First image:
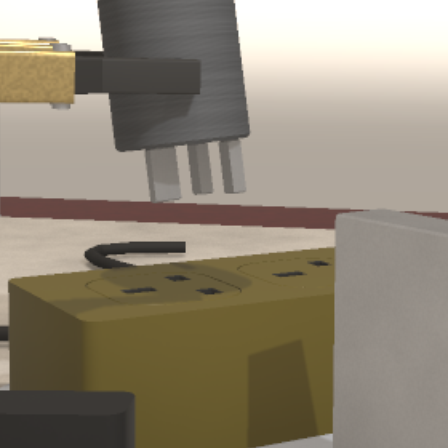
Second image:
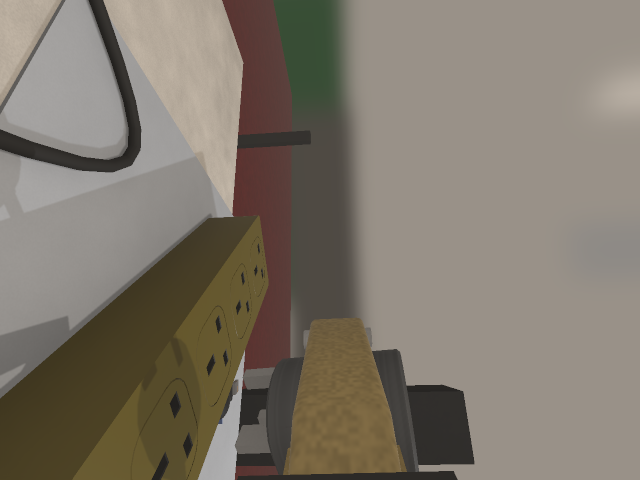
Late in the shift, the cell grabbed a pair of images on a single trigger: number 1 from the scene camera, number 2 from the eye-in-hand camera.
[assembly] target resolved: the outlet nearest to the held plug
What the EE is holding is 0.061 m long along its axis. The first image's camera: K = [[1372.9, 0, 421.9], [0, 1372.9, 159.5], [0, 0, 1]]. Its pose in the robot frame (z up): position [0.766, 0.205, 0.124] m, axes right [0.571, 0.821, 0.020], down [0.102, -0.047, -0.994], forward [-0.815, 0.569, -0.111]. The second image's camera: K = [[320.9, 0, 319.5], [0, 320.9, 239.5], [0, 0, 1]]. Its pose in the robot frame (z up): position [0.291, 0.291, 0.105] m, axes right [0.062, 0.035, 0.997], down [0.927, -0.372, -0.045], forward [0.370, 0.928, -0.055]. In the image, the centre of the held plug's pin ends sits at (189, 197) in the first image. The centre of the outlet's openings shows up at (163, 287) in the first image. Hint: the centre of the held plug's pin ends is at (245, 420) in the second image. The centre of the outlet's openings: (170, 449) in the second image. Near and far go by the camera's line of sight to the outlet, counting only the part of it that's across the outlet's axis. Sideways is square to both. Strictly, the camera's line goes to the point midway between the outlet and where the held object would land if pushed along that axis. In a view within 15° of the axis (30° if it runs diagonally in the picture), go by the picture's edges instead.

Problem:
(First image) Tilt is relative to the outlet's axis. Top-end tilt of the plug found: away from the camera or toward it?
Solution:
The top end is tilted 5° away from the camera.
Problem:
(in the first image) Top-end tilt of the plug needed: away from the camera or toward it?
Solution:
The top end needs tilting 5° toward the camera.
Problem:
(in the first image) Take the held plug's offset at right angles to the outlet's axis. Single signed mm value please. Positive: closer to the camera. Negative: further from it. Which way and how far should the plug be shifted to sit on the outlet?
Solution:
6.0
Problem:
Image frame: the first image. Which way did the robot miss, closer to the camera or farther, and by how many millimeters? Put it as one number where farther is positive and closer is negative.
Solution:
+6.0 mm
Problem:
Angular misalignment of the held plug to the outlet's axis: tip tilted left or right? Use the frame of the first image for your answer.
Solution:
right
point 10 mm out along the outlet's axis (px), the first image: (163, 253)
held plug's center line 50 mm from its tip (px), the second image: (376, 413)
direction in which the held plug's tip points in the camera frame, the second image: [-0.98, 0.14, 0.17]
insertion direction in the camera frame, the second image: [-1.00, 0.05, 0.06]
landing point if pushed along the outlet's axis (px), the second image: (180, 421)
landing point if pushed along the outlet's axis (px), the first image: (189, 283)
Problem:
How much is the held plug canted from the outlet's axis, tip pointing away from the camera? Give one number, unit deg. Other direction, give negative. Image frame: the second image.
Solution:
+9
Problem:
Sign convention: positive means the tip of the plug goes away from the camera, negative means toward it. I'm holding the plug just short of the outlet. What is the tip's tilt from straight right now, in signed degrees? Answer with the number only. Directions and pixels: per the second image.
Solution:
9
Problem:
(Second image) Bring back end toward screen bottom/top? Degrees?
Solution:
Toward screen bottom, 2°
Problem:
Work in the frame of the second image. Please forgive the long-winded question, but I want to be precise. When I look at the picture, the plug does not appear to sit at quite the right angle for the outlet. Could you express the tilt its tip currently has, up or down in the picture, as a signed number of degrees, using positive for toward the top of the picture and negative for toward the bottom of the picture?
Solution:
-2°
